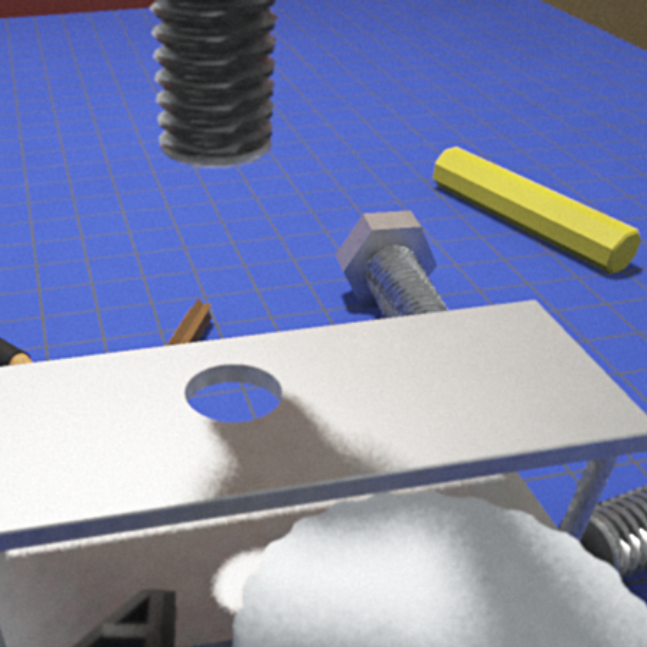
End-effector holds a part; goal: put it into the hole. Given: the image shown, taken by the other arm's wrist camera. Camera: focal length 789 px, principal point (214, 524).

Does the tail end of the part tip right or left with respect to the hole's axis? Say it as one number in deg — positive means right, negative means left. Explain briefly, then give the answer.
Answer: Bottom at (215, 148)
10 mm back along its center line: (215, 84)
If it were straight, that would be at (214, 84)
The difference has a component of 0.2 px right
At about 6.1 px/mm, that's 0.2 / 6.1 = 0.0 mm
Its tail end leans asin(0.0 / 10) = 0° that way
=> 0

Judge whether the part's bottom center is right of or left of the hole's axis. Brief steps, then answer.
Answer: Bottom at (215, 148), hole at (233, 391)
Gap along the axis ≈ 44.4 mm
Pushed straight in, it lands at (218, 365)
Its miss has a component of 14.2 px left
Scale that way ≈ 4.79 px/mm
Offset = 14.2 / 4.79 = 3.0 mm
=> Left

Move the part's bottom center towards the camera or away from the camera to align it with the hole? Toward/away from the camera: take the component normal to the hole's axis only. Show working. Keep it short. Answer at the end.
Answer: Bottom at (215, 148), hole at (233, 391)
Gap along the axis ≈ 44.4 mm
Pushed straight in, it lands at (218, 365)
Its miss has a component of 26.3 px away from the camera
Scale that way ≈ 2.79 px/mm
Offset = 26.3 / 2.79 = 9.4 mm
=> Towards

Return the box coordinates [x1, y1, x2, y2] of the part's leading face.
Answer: [163, 129, 267, 168]

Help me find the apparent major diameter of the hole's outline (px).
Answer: 98 px

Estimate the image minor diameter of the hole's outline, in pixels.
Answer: 58 px

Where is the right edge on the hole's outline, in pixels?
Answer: (282, 391)

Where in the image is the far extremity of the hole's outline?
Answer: (232, 363)

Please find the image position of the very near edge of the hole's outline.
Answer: (233, 422)

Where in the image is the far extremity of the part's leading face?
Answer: (216, 129)

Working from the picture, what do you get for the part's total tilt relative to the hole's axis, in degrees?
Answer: 1 degree
